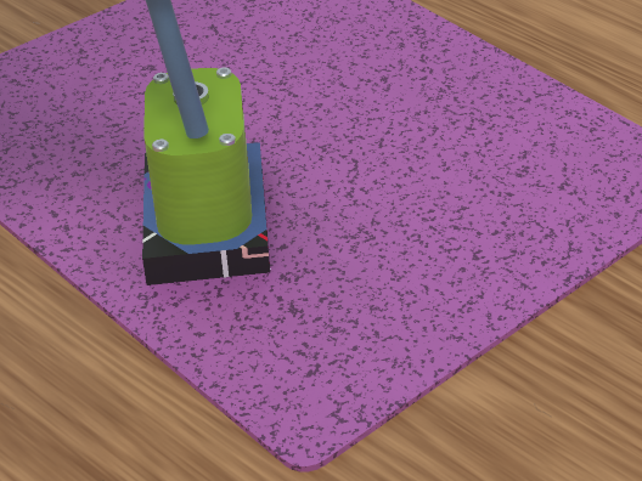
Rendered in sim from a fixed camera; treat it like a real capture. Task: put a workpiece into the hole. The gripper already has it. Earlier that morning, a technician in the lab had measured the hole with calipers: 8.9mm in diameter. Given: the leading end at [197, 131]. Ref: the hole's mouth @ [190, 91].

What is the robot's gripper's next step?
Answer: Swing the workpiece's top 8.0° to the right, pivoting on its leading end. Move the workpiece 0.7 mm to the left and 25.3 mm away from the viewer. Then slide it straight in.
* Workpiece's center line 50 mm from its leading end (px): [159, 4]
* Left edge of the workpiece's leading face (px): [186, 134]
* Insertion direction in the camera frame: [-0.03, 0.82, 0.57]
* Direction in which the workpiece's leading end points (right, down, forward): [0.12, 0.82, 0.57]
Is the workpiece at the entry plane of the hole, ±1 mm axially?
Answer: Yes
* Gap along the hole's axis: 0.7 mm
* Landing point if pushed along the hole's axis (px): [197, 133]
